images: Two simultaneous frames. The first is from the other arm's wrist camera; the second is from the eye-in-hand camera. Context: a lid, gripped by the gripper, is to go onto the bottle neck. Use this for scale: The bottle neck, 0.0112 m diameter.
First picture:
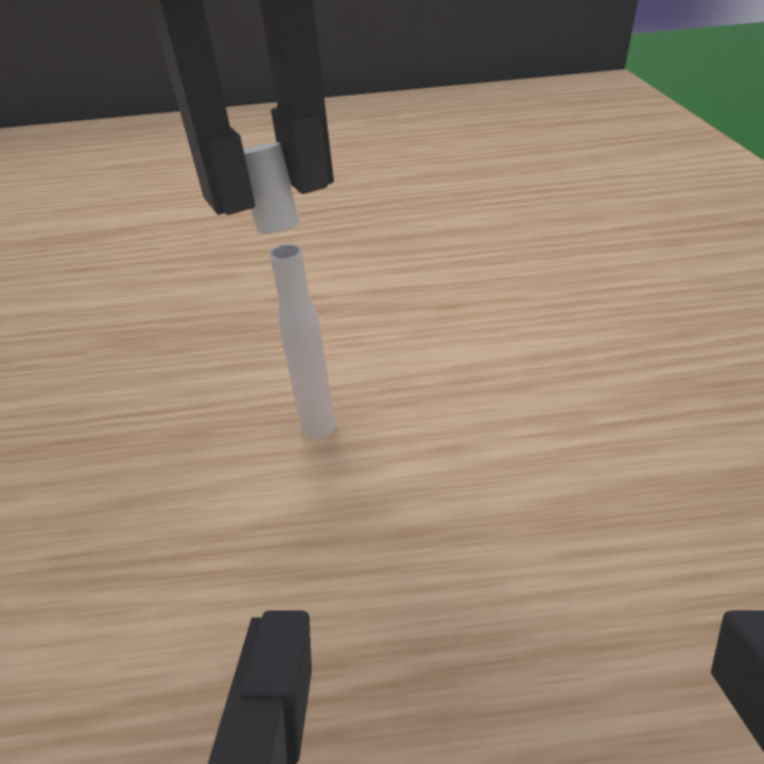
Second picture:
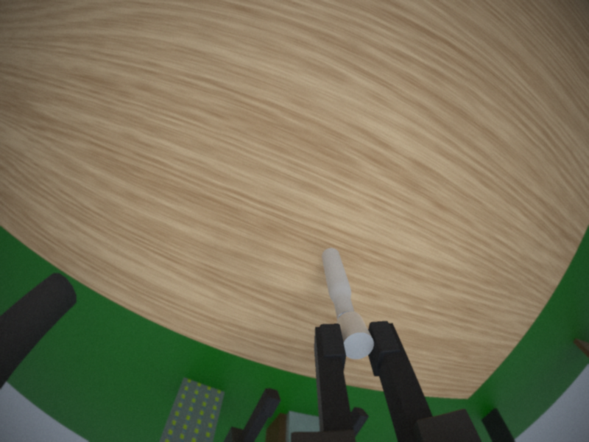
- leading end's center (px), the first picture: [278, 227]
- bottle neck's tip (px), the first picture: [285, 251]
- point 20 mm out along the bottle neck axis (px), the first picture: [275, 197]
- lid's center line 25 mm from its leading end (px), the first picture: [257, 151]
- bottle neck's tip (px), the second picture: [346, 318]
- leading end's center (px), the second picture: [349, 323]
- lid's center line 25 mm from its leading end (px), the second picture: [357, 345]
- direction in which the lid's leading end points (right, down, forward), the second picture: [0.02, -0.09, 1.00]
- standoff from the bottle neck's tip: 8.1 mm
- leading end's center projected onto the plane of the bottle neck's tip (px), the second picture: [347, 315]
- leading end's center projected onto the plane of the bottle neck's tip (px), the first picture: [282, 248]
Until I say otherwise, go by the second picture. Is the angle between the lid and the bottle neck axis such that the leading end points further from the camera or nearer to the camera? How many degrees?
further, 13.6 degrees
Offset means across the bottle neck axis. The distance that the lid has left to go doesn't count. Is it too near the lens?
Yes
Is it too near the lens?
Yes
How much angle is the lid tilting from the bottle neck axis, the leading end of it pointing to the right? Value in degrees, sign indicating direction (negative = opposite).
-2.9
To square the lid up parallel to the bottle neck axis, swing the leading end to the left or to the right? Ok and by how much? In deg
right, 2.9 degrees
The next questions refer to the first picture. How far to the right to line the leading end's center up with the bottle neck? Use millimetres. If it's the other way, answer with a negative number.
0.6
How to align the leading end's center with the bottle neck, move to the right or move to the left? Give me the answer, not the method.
right
